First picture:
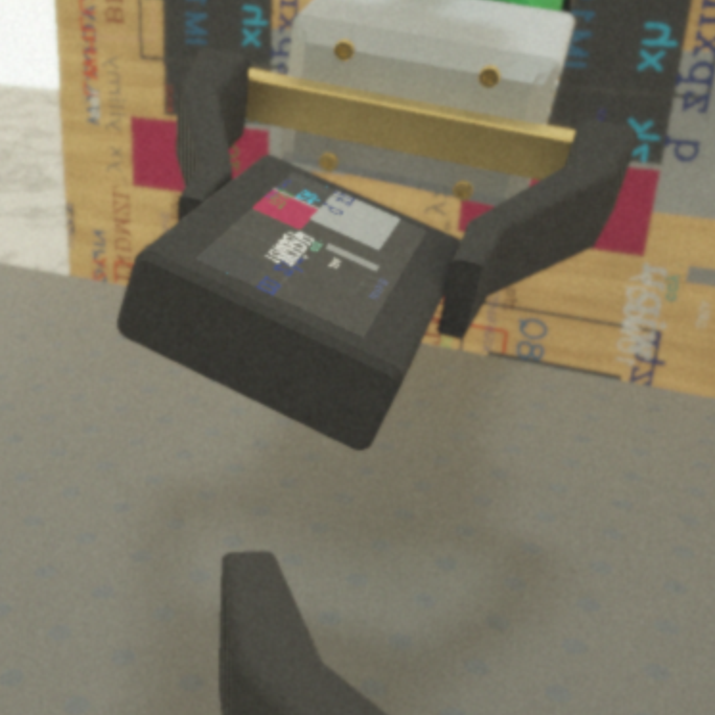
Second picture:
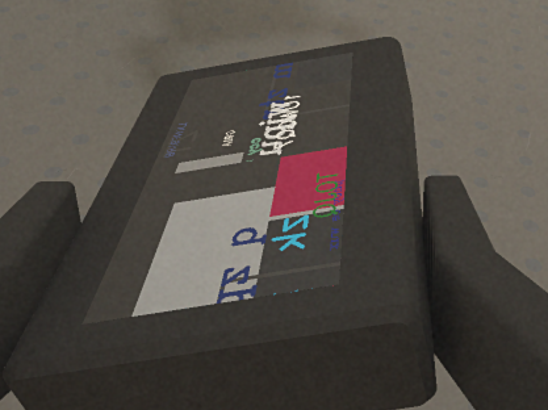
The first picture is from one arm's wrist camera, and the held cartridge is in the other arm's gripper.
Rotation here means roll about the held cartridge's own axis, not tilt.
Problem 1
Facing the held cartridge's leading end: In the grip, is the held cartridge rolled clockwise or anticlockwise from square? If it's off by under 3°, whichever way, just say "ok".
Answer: clockwise
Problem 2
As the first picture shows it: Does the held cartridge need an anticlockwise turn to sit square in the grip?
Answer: yes
